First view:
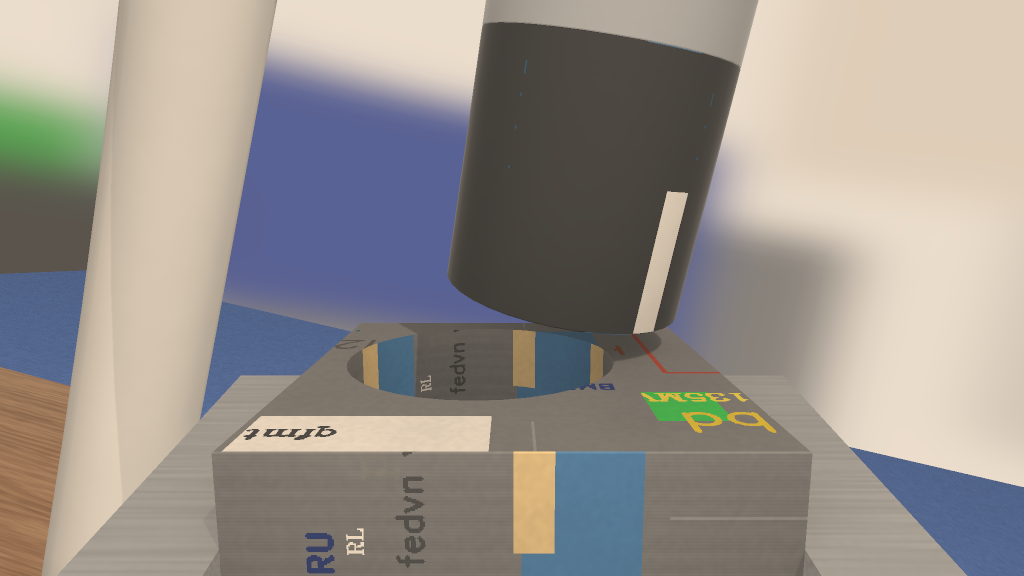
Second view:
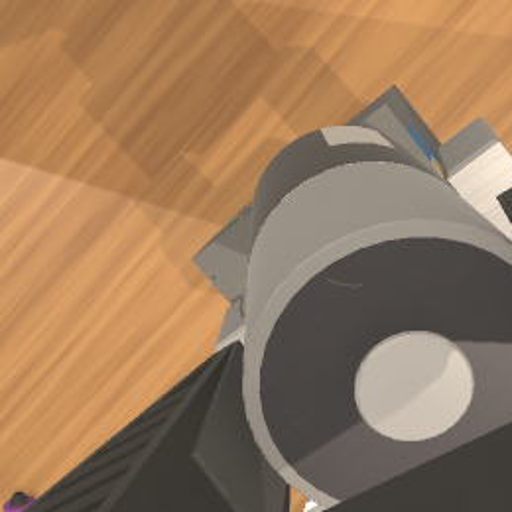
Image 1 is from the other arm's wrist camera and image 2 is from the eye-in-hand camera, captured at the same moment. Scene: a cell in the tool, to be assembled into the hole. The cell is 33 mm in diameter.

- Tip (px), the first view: (560, 291)
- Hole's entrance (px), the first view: (481, 357)
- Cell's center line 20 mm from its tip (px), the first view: (588, 151)
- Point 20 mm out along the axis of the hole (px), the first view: (480, 201)
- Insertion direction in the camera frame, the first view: [0.00, 0.99, 0.15]
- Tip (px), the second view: (342, 216)
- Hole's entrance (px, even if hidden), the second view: (337, 281)
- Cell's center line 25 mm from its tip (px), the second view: (361, 262)
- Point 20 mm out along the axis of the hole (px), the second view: (323, 321)
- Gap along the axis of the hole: 7.0 mm
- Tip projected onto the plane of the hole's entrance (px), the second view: (346, 207)
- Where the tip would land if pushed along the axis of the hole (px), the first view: (559, 338)
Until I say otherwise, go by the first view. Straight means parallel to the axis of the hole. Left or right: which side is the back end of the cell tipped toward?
Right
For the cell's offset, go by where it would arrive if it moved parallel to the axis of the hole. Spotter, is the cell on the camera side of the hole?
No
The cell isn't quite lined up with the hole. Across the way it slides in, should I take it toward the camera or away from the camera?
toward
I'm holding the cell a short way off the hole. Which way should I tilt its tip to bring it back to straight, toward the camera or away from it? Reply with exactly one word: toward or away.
toward
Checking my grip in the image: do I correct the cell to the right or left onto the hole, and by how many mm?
Left, 10.8 mm
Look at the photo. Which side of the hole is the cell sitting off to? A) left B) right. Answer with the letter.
B
